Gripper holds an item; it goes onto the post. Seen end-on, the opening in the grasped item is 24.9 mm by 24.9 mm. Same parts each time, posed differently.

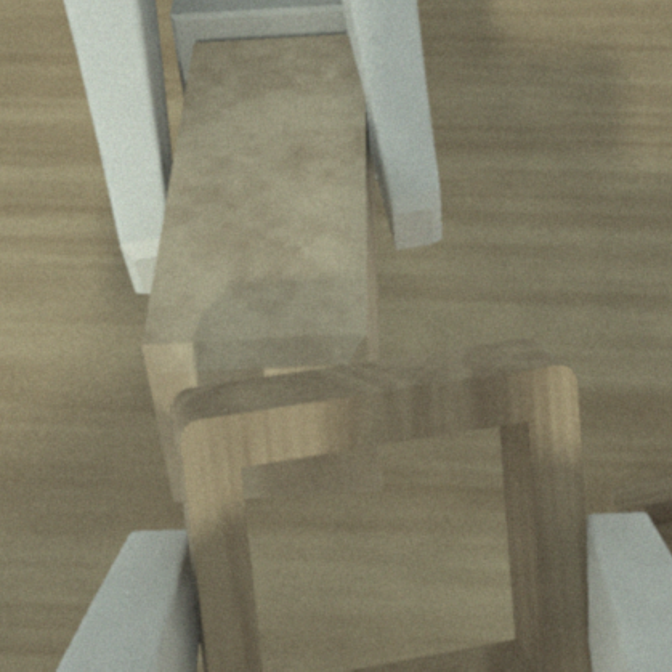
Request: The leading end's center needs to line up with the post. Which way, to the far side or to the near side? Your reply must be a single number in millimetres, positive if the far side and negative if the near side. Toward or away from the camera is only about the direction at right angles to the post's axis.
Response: 2

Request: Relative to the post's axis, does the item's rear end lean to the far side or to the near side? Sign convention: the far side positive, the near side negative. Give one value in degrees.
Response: -26

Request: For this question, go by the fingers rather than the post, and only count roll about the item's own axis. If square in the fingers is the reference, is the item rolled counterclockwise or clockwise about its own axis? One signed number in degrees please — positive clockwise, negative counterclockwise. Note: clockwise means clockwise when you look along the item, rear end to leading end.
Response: -3

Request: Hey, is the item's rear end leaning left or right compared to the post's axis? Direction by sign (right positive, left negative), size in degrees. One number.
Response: 11

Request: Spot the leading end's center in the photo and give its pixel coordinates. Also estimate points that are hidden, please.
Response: (376, 539)

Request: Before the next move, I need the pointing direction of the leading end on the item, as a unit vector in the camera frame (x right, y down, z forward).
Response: [-0.22, -0.19, 0.96]

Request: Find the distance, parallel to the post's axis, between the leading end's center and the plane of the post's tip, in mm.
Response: 15 mm

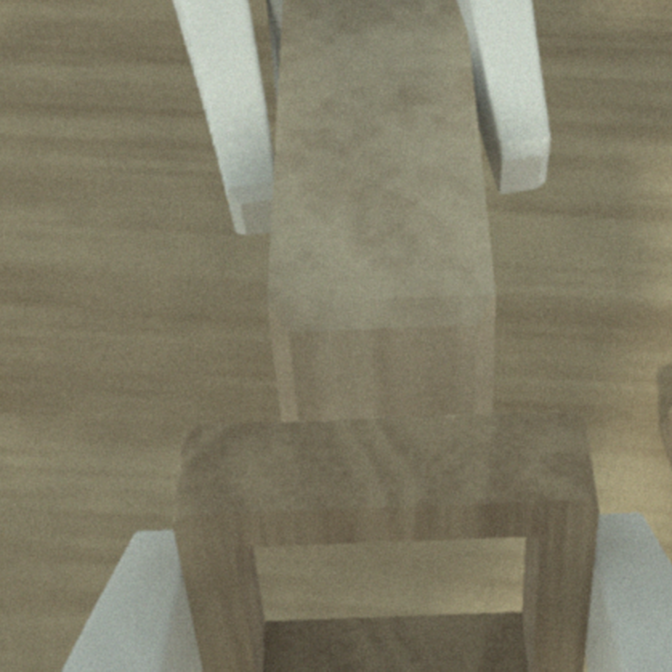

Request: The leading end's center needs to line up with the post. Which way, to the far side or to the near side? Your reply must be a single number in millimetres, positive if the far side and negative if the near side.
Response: 0

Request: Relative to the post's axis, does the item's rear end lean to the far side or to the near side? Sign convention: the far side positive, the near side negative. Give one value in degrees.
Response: 0

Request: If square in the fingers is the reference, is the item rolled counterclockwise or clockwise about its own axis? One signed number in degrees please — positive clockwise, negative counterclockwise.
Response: 0

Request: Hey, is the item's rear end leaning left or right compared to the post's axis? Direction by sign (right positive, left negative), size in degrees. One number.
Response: 0

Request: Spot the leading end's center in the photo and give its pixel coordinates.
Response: (389, 538)

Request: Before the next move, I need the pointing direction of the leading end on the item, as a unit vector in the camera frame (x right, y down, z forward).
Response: [-0.02, -0.68, 0.74]

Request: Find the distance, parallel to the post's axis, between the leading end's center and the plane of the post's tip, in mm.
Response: 18 mm

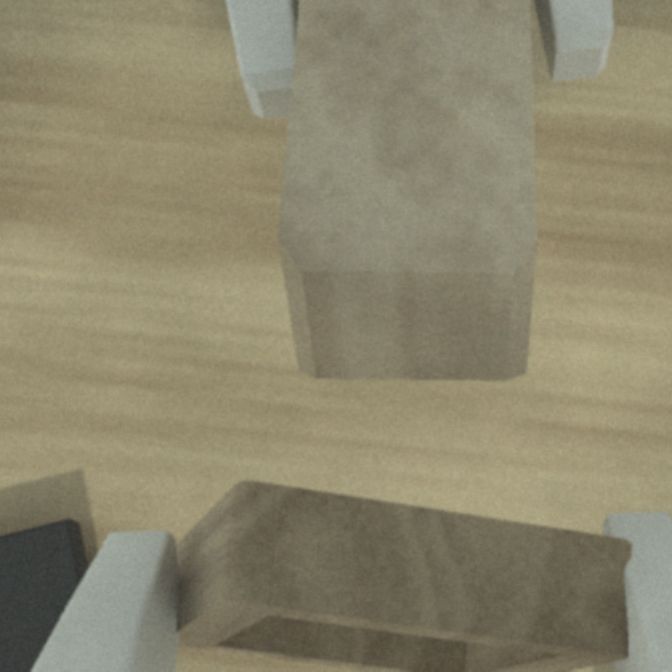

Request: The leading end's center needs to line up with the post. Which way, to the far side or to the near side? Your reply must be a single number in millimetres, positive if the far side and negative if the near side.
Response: -13

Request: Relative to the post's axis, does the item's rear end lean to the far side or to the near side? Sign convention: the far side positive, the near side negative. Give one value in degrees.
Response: 14

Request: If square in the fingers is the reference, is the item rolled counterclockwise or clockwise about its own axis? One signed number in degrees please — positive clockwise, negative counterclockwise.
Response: 17

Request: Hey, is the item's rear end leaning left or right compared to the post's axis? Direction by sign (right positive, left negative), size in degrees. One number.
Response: -3

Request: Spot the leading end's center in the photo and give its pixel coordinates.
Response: (386, 542)

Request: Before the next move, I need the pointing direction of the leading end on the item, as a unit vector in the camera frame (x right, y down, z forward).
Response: [0.09, -0.92, 0.37]

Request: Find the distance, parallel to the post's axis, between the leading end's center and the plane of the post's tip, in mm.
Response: 15 mm

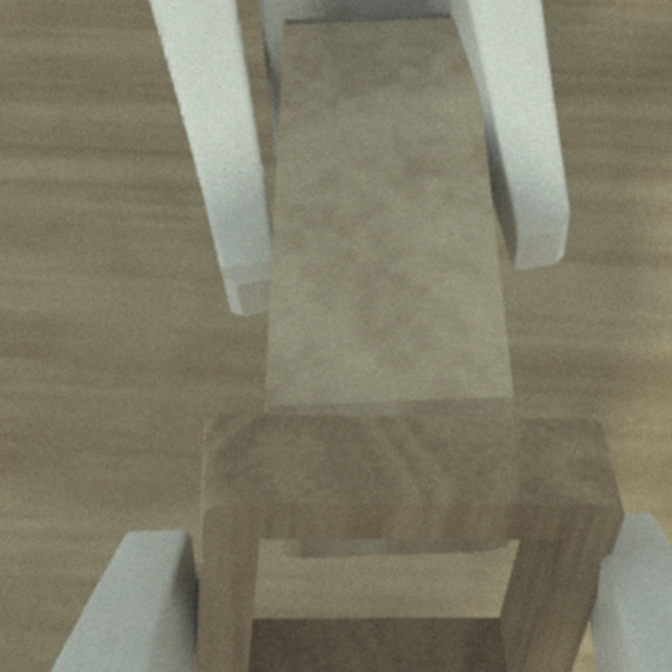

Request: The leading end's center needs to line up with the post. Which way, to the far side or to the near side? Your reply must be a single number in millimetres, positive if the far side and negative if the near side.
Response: -2

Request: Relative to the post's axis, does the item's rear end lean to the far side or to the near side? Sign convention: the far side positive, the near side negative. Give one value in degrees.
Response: 0

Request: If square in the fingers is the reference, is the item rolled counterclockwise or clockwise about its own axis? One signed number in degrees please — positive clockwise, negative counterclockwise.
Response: 8

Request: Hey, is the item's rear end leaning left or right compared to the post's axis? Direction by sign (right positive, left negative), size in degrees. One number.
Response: 3

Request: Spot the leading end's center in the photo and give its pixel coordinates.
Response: (386, 538)

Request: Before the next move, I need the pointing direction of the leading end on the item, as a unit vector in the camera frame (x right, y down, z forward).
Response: [-0.08, -0.67, 0.74]

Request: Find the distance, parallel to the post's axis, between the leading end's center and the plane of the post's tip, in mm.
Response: 3 mm

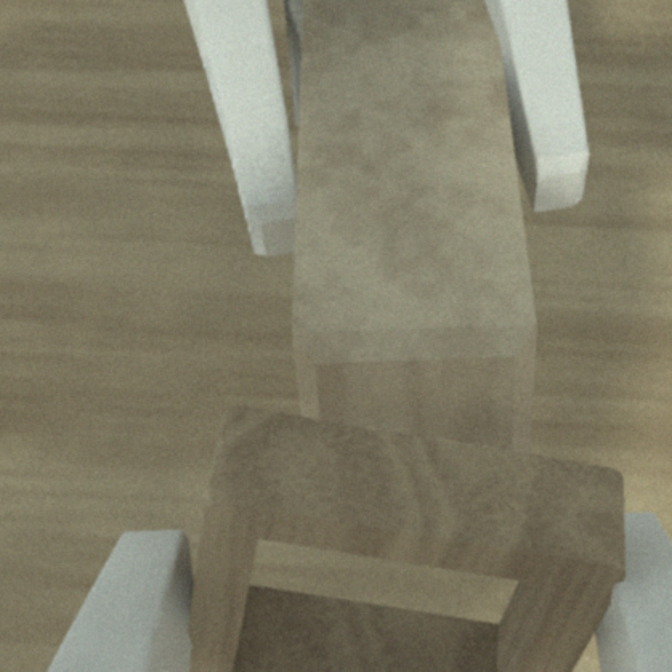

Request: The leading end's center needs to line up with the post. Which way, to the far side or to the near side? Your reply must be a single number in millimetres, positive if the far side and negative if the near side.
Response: -5

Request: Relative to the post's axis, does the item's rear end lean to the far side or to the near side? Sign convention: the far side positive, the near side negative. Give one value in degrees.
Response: 5

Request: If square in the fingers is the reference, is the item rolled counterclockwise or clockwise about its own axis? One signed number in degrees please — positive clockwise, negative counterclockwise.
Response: 11

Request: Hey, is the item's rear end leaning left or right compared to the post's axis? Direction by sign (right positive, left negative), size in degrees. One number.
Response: -6

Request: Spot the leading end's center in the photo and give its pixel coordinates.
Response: (394, 539)

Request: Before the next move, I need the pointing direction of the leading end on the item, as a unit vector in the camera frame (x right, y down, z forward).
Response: [0.08, -0.74, 0.67]

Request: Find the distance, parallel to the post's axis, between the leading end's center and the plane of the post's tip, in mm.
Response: 9 mm

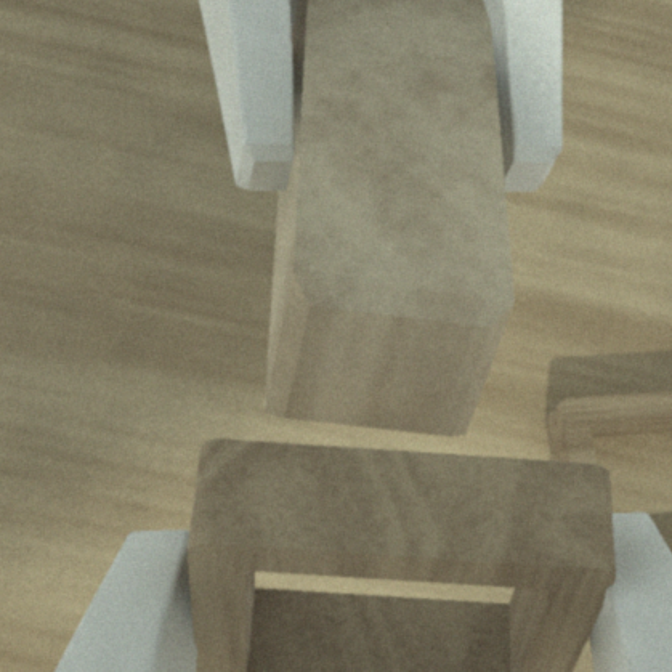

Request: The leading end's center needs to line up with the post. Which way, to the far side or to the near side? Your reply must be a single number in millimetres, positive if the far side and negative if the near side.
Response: 2

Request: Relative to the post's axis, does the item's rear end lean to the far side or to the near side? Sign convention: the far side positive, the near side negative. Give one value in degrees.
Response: 8

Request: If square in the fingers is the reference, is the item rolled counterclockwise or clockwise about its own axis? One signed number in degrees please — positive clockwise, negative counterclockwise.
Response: 6

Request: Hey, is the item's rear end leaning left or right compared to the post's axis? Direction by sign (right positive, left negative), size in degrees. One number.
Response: -2

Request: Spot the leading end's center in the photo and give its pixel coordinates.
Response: (392, 539)

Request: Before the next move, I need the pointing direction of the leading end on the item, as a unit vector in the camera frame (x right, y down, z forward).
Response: [0.03, -0.80, 0.60]

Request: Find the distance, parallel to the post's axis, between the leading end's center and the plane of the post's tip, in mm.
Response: 21 mm

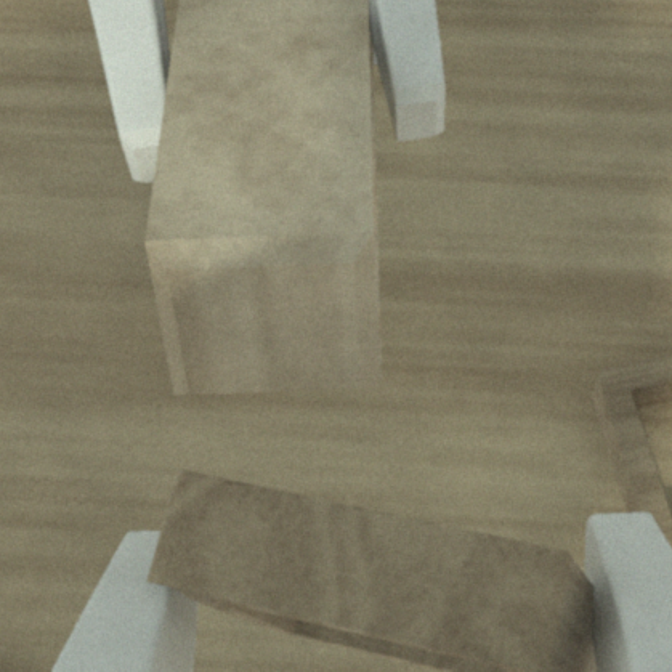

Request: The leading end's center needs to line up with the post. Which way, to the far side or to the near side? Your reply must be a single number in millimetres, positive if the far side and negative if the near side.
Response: -4

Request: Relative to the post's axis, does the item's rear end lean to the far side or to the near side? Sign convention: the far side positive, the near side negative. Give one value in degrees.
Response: 30

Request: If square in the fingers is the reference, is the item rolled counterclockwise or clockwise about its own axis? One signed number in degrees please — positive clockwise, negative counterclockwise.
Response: -13

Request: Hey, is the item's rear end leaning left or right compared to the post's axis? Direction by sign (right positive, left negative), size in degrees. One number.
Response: -14

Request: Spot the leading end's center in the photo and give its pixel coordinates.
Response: (409, 543)

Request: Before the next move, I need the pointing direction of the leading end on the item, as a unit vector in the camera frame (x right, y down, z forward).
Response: [0.23, -0.92, 0.30]

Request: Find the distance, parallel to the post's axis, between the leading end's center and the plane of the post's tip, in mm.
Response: 23 mm

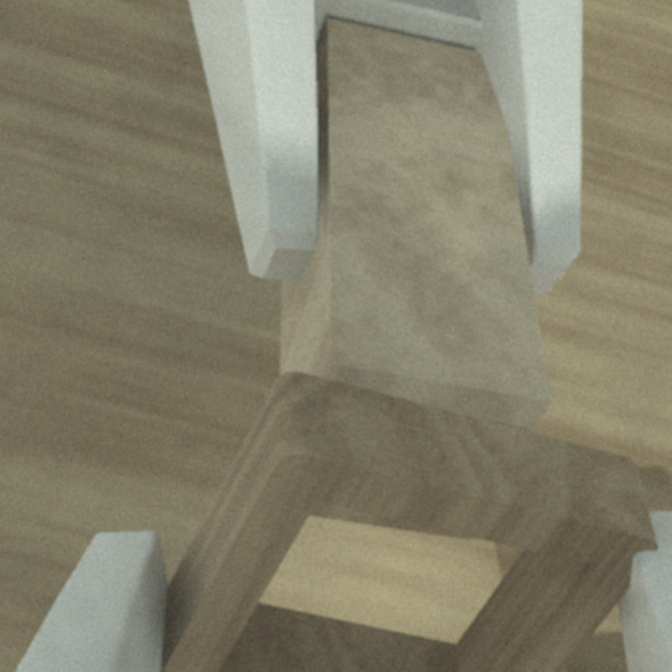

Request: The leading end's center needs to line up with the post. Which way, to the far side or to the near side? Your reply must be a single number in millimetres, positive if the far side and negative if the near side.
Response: 4

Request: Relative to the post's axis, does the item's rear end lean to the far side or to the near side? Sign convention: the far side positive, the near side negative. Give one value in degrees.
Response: -2

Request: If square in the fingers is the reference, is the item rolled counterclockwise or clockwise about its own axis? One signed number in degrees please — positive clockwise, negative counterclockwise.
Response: 25

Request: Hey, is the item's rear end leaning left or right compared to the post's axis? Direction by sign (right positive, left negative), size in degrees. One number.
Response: 2

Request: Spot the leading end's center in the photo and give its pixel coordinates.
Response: (390, 538)

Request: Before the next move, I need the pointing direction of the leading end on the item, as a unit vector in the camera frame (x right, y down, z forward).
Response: [-0.07, -0.63, 0.78]

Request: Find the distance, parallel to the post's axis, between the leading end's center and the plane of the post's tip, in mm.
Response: 11 mm
